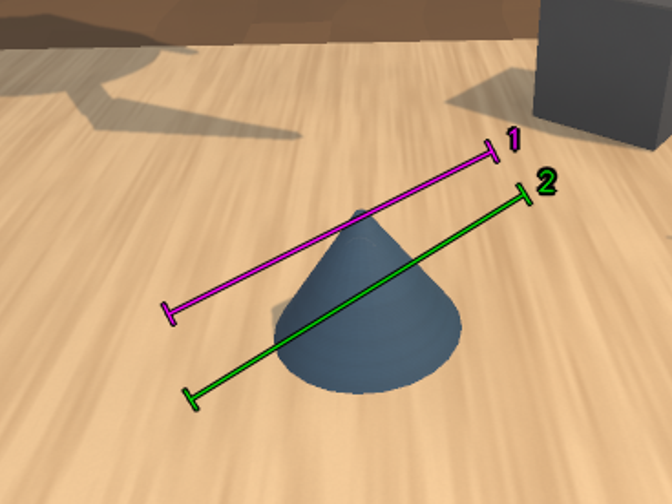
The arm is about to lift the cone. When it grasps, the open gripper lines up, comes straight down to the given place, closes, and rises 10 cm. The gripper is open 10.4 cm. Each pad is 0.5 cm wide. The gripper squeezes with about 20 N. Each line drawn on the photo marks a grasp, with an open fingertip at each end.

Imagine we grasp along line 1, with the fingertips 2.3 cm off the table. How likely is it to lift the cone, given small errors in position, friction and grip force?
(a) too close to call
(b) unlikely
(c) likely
b
